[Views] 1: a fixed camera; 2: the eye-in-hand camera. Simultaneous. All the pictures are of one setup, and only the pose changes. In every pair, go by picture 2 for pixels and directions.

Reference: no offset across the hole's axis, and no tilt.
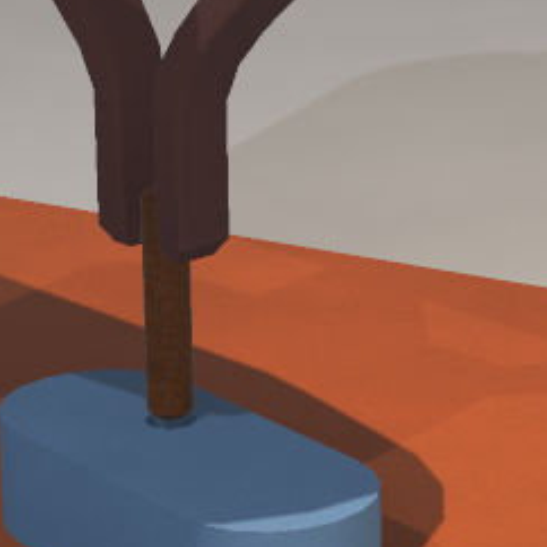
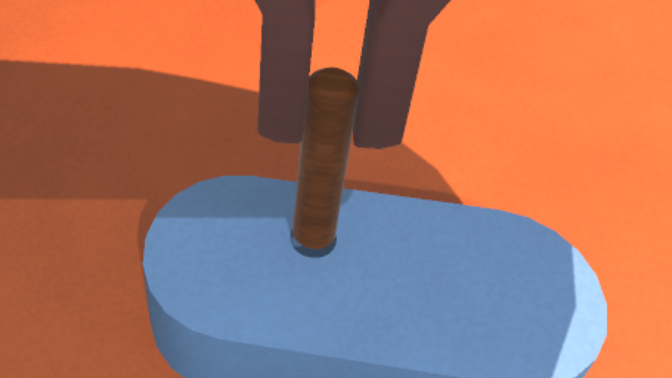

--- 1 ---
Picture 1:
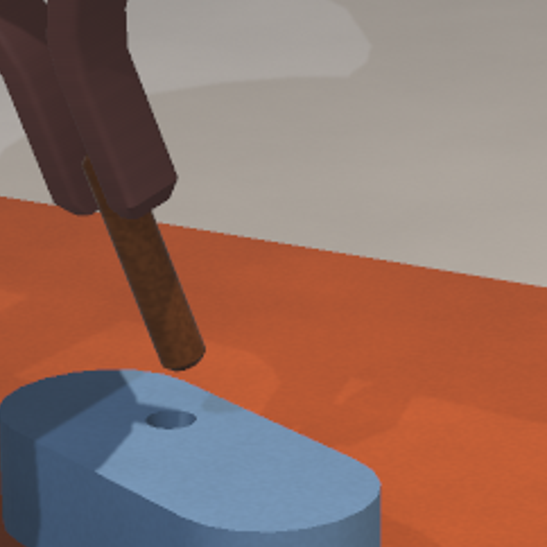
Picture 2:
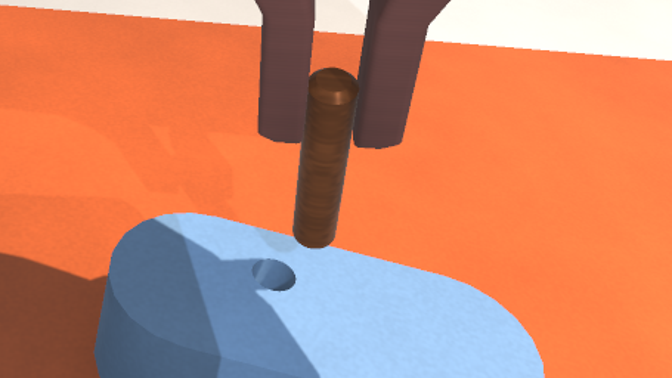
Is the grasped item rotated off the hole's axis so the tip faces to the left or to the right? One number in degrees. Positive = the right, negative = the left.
6.8
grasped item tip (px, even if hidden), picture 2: [313, 234]
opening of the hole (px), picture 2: [273, 274]
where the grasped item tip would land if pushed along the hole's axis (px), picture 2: [298, 280]
